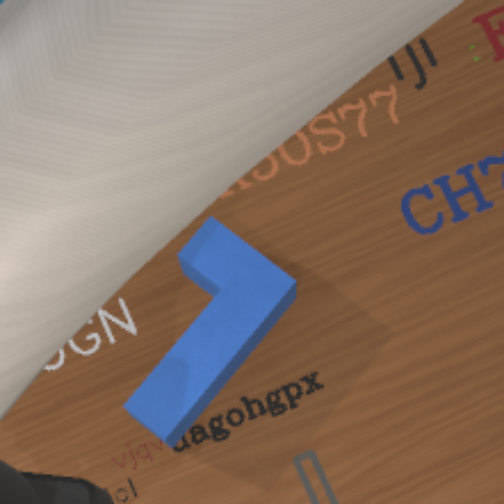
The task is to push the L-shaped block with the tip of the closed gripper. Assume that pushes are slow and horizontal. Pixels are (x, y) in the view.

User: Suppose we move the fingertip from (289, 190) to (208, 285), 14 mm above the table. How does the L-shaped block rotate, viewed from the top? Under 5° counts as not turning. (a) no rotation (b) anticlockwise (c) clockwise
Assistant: b
